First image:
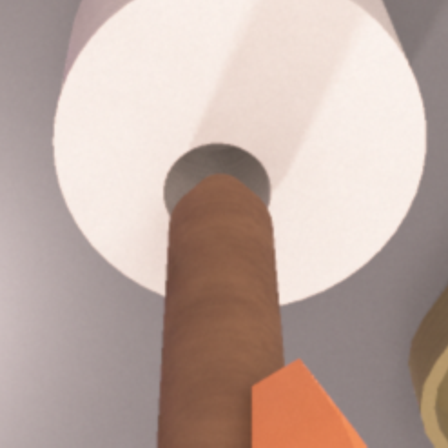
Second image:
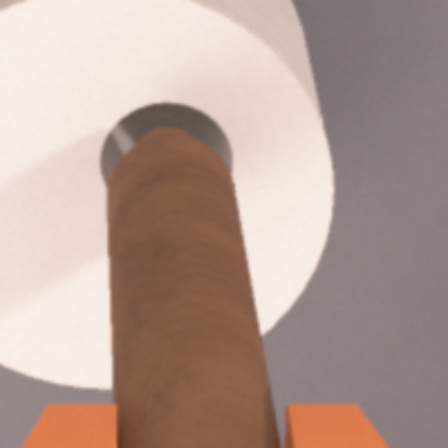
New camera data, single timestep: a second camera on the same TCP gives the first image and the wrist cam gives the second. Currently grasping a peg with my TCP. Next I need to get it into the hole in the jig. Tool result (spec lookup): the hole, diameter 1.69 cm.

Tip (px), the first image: (220, 198)
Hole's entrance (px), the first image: (217, 192)
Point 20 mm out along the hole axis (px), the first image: (221, 259)
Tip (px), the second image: (166, 157)
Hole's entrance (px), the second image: (166, 162)
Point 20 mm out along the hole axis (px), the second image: (169, 246)
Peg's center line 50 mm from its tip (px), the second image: (192, 399)
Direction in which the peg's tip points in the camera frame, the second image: [-0.03, -0.28, 0.96]
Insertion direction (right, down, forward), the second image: [0.00, -0.29, 0.96]
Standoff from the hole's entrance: 0.3 mm
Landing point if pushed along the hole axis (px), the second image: (166, 156)
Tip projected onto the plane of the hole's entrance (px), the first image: (220, 197)

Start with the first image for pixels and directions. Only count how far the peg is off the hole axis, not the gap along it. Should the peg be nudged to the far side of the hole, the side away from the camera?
No

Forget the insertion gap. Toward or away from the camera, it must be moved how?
Toward the camera

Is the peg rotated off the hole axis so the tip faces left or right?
Right

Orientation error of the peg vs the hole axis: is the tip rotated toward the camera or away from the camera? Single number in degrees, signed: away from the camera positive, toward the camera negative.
-1

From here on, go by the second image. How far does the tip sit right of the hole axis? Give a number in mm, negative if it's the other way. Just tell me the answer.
0.1

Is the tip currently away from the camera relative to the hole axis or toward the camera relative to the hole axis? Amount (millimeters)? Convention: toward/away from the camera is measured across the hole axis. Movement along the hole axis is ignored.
Toward, 0.9 mm

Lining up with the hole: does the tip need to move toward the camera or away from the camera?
Away
